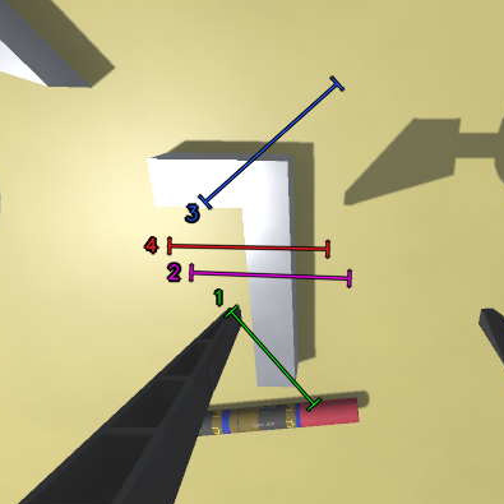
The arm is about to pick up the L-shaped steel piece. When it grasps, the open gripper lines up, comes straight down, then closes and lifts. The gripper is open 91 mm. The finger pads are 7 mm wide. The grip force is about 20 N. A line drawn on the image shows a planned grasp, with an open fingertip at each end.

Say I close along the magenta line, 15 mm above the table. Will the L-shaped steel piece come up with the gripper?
Yes
